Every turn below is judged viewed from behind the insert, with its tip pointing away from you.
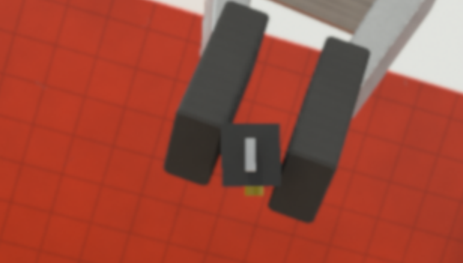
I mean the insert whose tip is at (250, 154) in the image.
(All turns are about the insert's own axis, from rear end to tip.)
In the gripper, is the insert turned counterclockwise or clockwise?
clockwise
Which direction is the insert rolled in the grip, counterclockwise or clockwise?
clockwise
